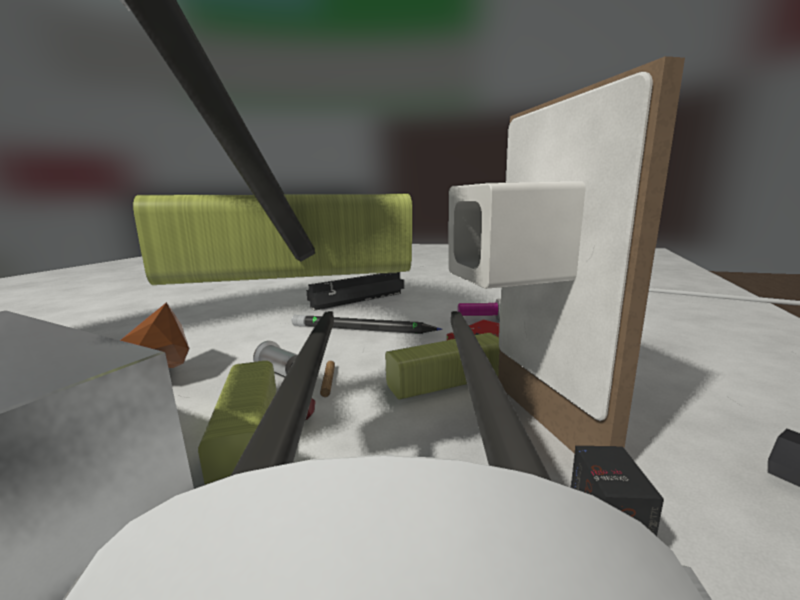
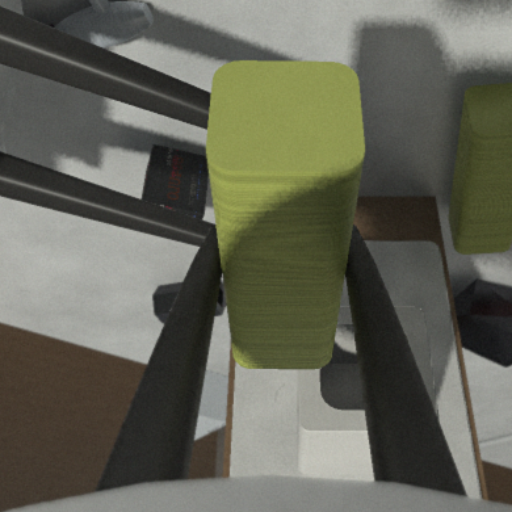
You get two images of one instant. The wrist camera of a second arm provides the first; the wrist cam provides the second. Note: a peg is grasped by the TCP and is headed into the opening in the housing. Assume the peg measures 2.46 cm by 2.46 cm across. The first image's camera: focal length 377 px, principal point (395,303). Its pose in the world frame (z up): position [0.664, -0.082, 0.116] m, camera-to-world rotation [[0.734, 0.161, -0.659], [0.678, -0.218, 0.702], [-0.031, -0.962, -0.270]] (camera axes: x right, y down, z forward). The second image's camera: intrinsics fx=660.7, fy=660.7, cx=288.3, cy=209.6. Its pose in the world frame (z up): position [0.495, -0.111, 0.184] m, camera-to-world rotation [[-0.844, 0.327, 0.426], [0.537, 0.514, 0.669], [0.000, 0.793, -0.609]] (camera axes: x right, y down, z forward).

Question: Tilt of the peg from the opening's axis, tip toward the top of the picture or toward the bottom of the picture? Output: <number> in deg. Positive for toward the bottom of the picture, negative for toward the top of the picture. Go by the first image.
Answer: 1
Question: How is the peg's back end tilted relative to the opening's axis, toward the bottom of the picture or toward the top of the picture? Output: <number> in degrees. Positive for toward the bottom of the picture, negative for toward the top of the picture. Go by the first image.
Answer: -1
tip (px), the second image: (282,323)
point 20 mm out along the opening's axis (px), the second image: (371,334)
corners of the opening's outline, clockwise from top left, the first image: (453,201), (482,201), (480,271), (453,261)
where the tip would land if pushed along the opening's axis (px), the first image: (495,226)
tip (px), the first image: (401,232)
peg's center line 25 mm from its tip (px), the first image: (327,234)
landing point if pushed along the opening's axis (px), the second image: (283,380)
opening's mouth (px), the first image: (466,234)
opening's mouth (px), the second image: (365,365)
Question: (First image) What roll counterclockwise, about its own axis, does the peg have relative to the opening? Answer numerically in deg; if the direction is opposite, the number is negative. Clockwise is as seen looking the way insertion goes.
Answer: 0
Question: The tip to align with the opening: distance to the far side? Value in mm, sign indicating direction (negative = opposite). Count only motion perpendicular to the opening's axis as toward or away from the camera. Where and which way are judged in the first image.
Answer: 24.9
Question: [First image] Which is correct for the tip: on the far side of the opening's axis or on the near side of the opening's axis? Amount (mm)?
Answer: 24.9 mm to the near side
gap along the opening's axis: 35.7 mm
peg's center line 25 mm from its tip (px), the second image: (283,272)
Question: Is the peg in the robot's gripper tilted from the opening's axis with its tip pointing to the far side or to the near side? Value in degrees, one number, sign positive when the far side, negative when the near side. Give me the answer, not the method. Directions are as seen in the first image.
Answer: -1
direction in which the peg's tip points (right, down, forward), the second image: [-0.01, 0.59, 0.81]
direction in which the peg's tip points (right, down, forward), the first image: [0.97, -0.07, 0.23]
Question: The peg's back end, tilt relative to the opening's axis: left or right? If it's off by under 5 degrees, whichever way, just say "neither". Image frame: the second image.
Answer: neither
